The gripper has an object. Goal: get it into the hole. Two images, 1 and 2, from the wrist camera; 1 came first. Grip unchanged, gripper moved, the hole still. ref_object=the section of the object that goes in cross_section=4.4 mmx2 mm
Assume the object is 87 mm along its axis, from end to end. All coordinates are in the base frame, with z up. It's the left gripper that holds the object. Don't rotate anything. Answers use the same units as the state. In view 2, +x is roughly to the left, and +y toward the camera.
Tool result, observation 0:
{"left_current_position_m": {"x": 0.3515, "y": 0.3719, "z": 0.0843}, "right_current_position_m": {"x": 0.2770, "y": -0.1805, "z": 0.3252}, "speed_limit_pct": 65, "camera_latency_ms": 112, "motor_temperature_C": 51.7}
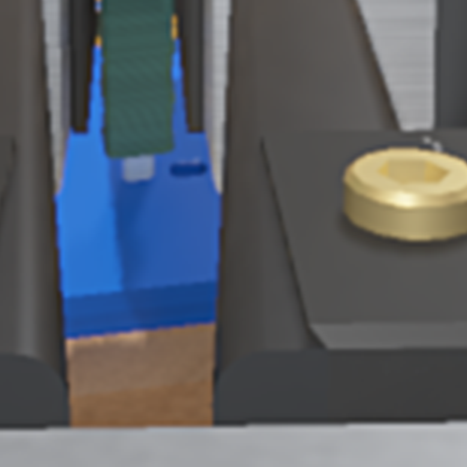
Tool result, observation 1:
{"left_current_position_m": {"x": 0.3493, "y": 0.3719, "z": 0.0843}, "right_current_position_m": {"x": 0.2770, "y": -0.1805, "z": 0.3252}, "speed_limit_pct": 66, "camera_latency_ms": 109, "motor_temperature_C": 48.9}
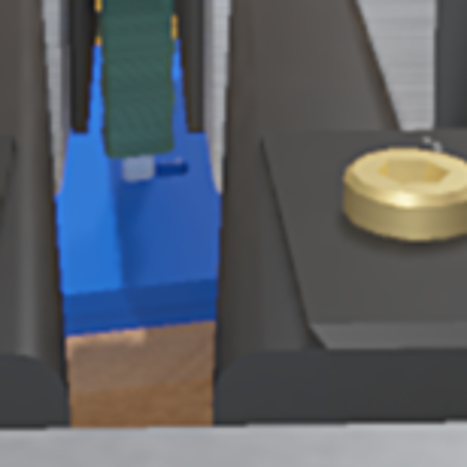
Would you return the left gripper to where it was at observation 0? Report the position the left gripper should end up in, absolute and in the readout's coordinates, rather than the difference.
{"x": 0.3515, "y": 0.3719, "z": 0.0843}

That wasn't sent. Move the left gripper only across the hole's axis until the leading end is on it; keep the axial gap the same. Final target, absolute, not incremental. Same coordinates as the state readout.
{"x": 0.3452, "y": 0.3709, "z": 0.0843}

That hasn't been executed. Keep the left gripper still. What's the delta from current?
{"x": 0.0000, "y": 0.0000, "z": 0.0000}
